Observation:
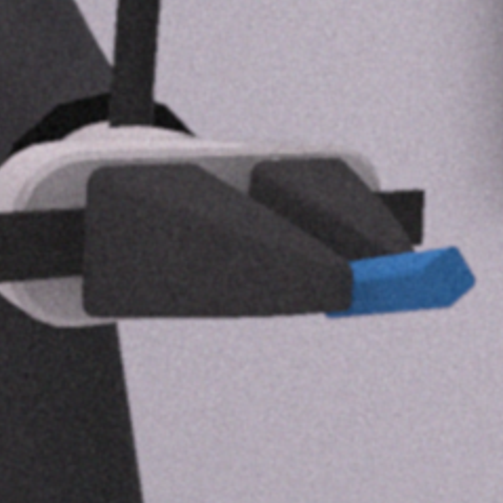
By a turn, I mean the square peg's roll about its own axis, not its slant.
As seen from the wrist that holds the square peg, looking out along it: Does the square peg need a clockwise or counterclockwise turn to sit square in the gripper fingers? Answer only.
counterclockwise
